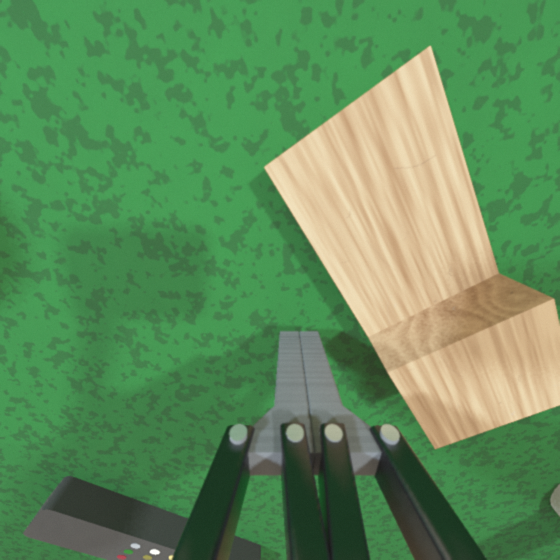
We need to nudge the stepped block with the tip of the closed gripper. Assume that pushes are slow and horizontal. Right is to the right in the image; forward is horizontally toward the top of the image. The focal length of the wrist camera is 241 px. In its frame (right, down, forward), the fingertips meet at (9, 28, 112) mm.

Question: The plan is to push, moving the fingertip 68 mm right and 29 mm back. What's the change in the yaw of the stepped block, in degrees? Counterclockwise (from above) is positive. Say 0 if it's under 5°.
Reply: 15

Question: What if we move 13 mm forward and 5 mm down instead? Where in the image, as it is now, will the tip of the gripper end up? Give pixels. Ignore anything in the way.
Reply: (298, 310)

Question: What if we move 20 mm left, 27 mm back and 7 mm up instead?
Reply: (257, 394)

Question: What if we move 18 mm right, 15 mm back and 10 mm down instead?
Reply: (330, 351)
